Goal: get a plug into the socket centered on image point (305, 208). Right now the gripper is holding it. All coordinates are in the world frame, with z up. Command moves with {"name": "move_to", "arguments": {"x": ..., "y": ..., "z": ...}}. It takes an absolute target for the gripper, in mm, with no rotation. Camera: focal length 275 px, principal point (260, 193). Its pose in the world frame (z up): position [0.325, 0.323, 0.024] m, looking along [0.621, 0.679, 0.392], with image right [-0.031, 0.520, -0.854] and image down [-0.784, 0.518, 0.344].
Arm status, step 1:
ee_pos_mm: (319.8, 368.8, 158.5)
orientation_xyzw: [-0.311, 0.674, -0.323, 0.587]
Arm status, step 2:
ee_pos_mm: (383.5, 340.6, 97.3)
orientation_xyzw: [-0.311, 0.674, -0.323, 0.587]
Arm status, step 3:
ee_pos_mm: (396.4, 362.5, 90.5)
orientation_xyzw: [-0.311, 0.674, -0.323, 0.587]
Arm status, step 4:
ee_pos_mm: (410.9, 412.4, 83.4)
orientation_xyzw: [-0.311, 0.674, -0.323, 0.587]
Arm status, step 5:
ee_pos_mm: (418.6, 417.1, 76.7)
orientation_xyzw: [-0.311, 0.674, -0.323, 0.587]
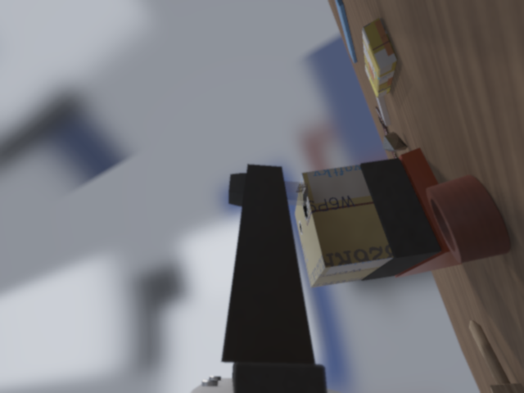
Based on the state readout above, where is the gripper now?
(418.6, 417.1, 76.7)

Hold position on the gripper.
{"name": "move_to", "arguments": {"x": 418.6, "y": 417.1, "z": 76.7}}

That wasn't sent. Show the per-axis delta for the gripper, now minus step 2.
(35.1, 76.5, -20.6)
